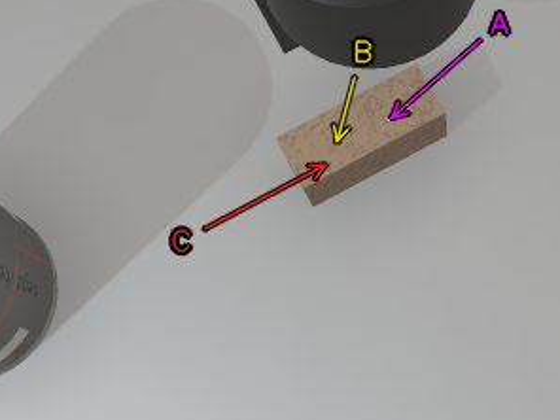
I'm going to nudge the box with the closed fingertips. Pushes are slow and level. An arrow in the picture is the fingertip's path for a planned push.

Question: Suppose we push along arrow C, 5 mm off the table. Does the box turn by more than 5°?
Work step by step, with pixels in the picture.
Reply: The push goes from [204, 228] to [325, 165].
In the picture, it goes mostly right.
The center of mass is at [363, 136]. Projected to the push's height, it's at [365, 143].
The push's line passes through the center of mass.
Pushing right, through the center of mass, slides it with almost no turn.
Answer: No
